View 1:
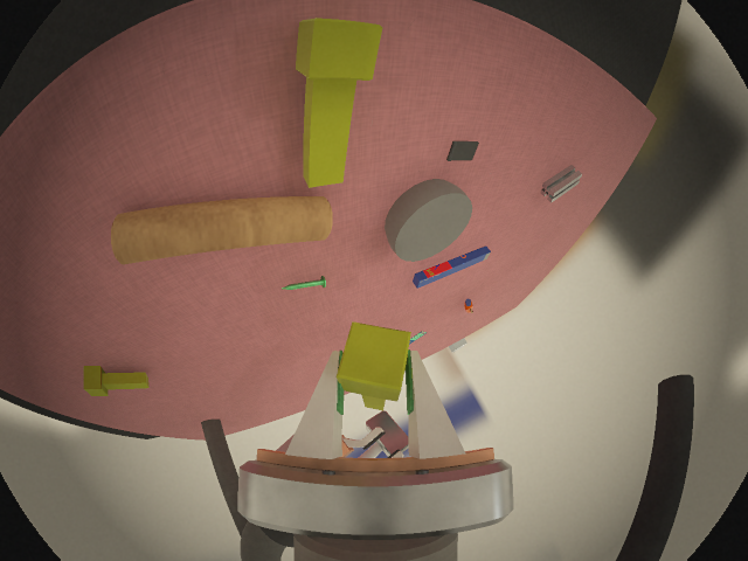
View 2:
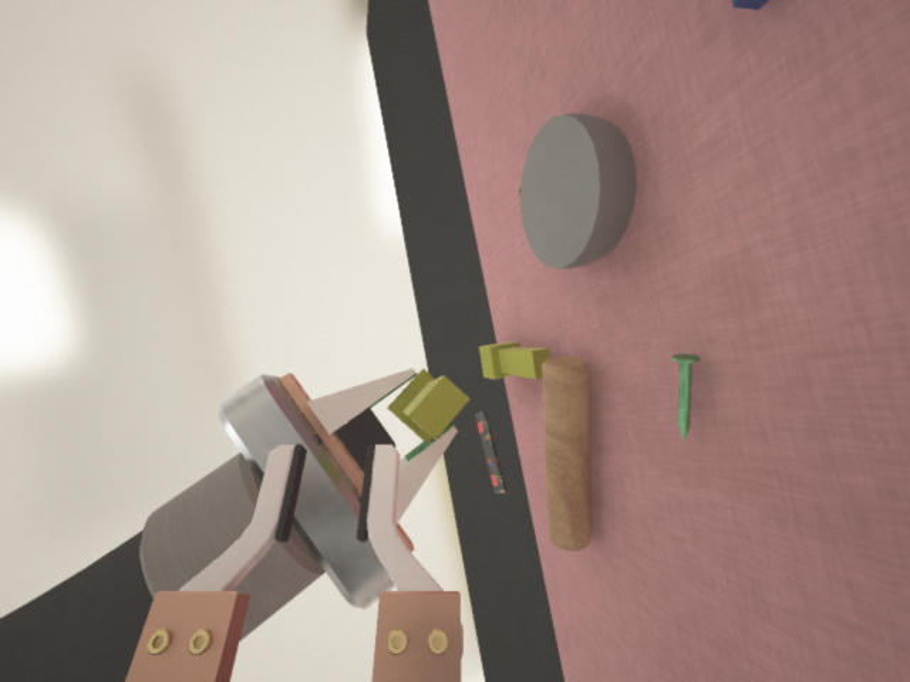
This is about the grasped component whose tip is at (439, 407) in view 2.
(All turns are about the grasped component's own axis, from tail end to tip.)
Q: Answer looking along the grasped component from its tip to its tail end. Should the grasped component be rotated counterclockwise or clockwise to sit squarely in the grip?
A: clockwise
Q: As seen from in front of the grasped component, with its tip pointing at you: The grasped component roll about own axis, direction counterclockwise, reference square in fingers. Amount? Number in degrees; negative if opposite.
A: 12
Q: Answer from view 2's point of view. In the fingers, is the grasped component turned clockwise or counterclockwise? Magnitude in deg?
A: counterclockwise, 12 degrees
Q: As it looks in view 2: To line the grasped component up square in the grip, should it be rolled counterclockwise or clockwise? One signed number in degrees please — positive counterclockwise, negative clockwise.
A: -12
